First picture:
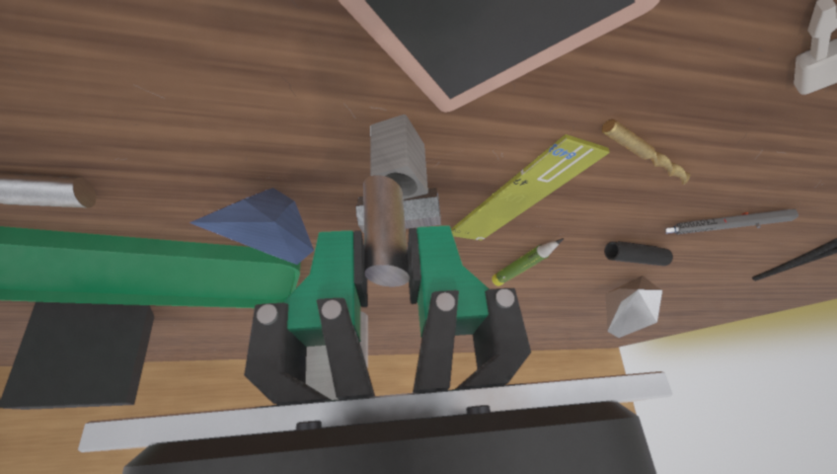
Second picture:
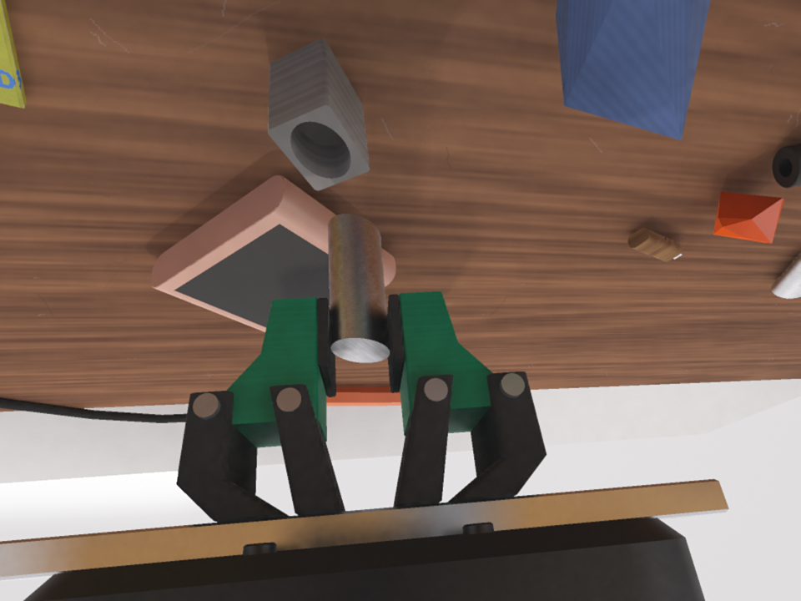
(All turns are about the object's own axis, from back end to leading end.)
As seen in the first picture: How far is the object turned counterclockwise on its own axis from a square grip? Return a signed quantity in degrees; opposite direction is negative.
25

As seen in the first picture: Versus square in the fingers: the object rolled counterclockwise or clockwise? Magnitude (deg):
Counterclockwise, 25 deg

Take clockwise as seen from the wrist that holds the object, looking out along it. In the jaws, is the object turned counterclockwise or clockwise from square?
Counterclockwise
